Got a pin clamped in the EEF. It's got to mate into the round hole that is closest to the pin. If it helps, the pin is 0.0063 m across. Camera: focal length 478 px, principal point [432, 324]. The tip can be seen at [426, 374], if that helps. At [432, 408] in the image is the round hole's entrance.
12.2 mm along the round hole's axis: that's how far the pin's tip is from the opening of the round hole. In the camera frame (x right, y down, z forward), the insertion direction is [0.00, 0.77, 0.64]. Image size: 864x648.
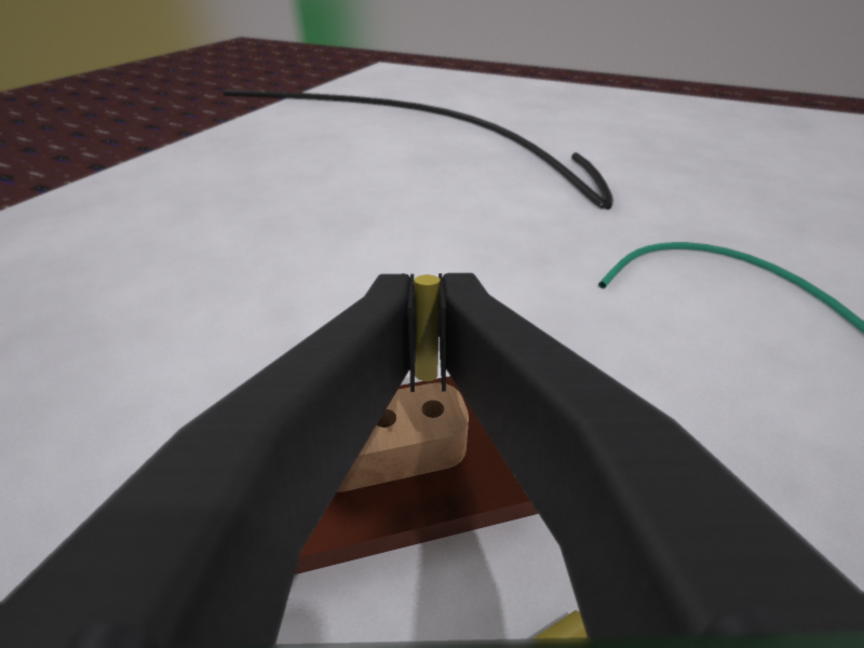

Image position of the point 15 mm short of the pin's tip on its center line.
[426, 327]
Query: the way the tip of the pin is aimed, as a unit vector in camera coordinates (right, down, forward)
[-0.01, 0.87, 0.49]
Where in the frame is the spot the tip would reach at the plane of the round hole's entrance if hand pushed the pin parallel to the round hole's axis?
[427, 403]
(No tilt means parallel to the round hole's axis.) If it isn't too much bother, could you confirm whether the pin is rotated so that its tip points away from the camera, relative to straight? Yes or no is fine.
No
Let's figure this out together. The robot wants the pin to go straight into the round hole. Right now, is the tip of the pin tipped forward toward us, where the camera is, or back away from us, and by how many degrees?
Forward toward us, 10 degrees.
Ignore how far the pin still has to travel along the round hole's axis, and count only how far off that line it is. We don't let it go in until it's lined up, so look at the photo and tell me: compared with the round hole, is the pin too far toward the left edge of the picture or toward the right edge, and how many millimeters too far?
Toward the left edge, 1.7 mm
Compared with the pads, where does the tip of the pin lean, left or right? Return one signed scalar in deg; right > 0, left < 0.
-1
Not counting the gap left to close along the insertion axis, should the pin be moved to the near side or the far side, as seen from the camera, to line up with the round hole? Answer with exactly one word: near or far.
near
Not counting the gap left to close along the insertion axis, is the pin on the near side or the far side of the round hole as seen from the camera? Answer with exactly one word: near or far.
far
